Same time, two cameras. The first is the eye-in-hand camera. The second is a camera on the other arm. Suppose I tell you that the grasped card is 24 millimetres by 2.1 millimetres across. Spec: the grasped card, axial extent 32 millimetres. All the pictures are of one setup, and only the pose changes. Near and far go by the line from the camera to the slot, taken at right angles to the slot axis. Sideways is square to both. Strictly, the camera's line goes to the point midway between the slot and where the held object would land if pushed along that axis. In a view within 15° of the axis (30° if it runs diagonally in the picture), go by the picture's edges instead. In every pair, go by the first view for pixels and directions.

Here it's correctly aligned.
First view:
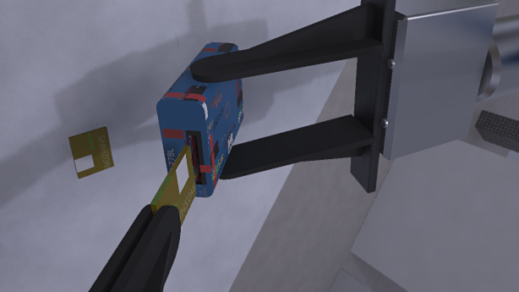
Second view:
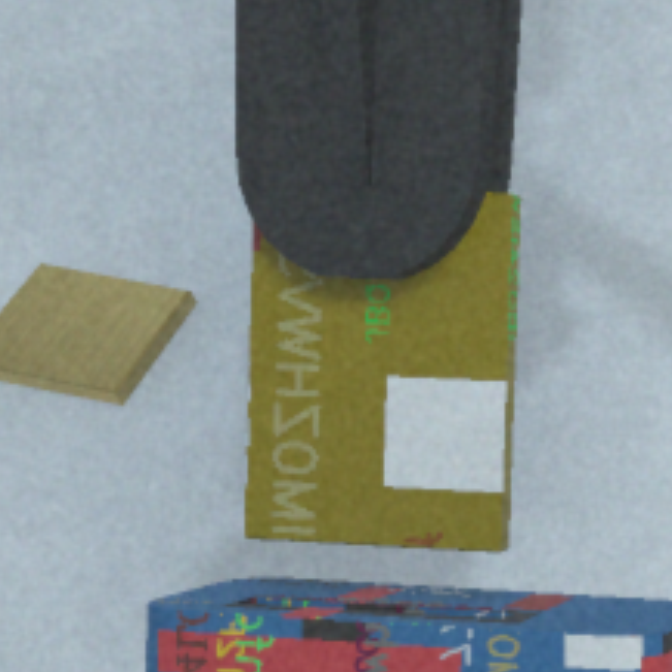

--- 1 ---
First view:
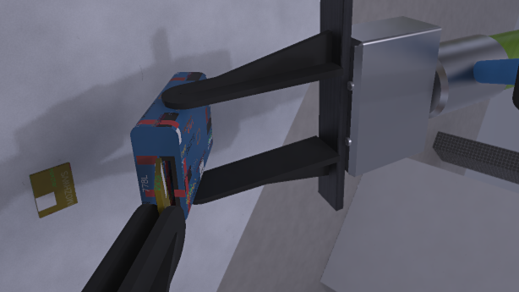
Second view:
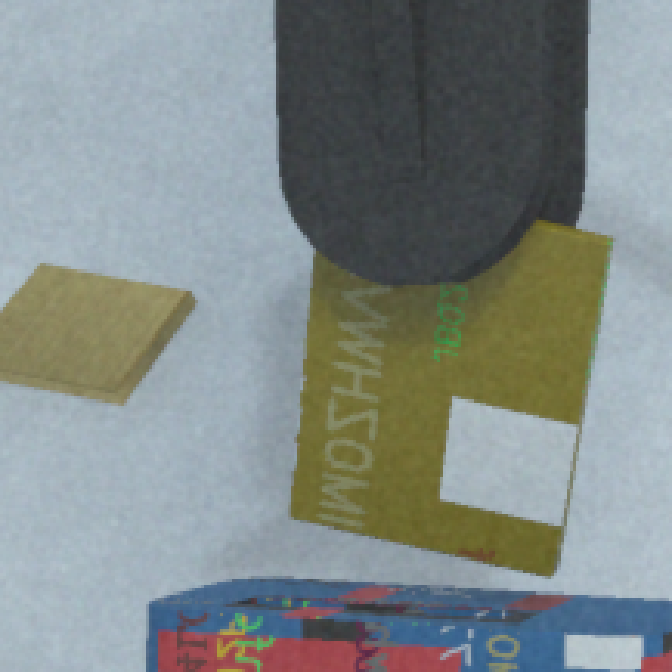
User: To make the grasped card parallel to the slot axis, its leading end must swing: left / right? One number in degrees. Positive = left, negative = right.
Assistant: -10

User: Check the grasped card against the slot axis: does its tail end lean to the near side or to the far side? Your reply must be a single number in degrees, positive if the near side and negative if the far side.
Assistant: +20

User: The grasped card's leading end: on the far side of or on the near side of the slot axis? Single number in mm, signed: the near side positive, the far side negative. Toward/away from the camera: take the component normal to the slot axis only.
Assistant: +3.9

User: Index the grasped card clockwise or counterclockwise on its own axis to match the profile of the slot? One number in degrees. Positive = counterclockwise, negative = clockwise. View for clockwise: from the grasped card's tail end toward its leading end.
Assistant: -5
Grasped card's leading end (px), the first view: (163, 185)
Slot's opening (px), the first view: (169, 185)
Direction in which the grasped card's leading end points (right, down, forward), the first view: [-0.31, -0.18, 0.93]
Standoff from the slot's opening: 5.9 mm

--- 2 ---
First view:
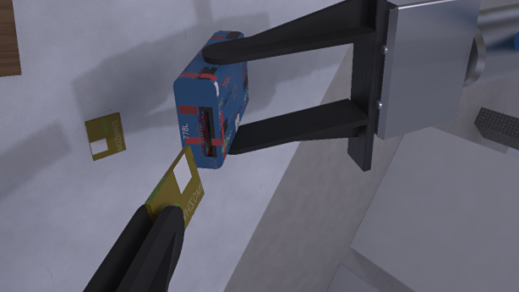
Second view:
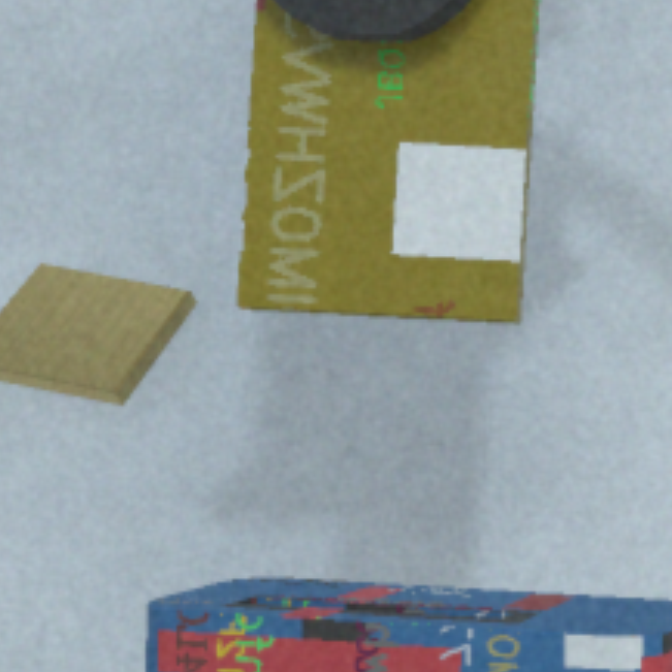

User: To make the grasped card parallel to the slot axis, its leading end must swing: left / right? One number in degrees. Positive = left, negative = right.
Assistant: +3

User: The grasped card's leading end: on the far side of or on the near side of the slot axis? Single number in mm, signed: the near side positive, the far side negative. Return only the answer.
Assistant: +2.3

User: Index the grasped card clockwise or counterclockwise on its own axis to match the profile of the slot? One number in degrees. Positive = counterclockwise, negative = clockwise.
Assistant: -8
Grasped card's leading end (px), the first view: (195, 169)
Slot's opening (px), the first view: (207, 134)
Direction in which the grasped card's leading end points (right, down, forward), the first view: [0.16, -0.48, 0.87]
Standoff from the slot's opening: 26.4 mm

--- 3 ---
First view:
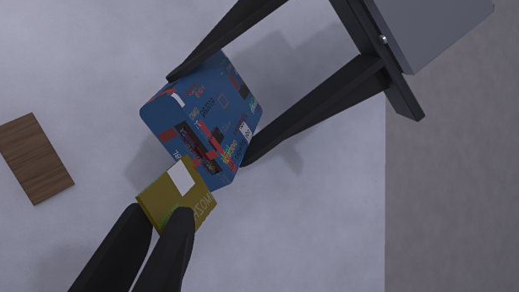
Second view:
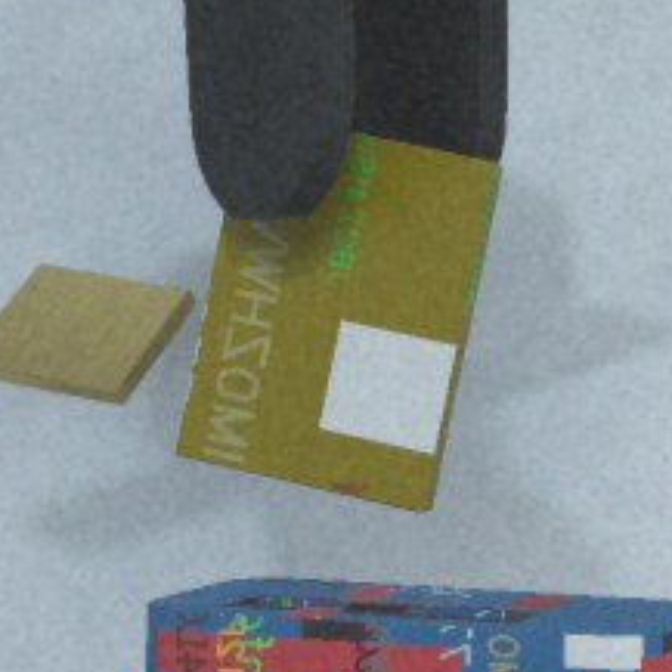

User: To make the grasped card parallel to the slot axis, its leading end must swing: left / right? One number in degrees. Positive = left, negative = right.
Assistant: +9

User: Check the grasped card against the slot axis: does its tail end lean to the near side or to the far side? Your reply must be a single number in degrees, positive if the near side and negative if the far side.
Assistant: +4

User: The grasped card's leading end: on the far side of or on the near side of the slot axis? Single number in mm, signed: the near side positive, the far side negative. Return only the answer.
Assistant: -3.2

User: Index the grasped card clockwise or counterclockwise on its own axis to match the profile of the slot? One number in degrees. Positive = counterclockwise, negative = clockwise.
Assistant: +1
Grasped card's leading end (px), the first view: (200, 179)
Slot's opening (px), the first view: (199, 151)
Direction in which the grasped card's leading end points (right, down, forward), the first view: [0.23, -0.30, 0.93]
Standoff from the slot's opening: 11.0 mm

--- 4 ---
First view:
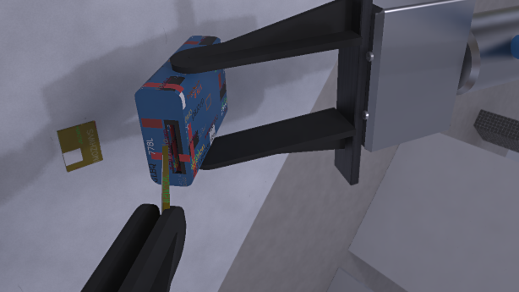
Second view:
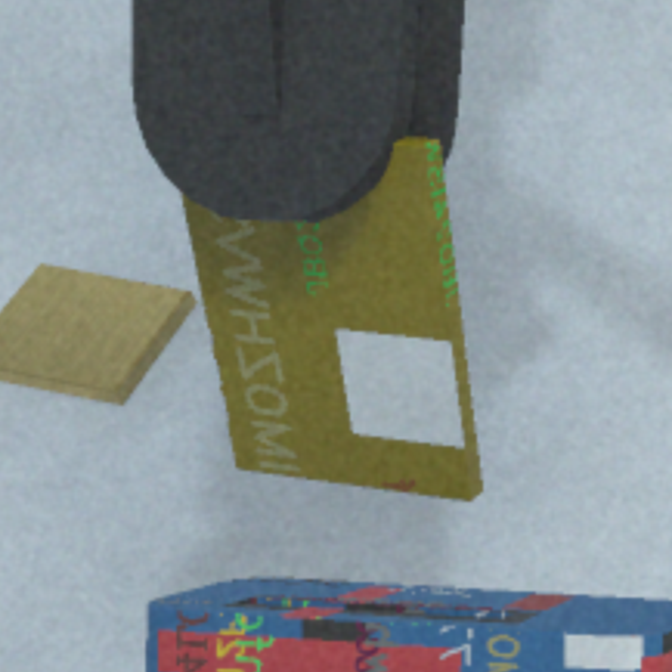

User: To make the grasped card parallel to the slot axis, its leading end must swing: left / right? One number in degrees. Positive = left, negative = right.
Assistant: -19

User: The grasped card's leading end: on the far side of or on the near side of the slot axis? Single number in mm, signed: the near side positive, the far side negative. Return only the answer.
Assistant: -1.7

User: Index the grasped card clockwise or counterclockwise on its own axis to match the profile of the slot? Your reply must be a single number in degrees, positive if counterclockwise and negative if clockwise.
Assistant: +9
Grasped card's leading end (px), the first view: (164, 170)
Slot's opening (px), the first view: (174, 150)
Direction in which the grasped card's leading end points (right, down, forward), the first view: [-0.29, -0.46, 0.84]
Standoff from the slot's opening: 11.4 mm
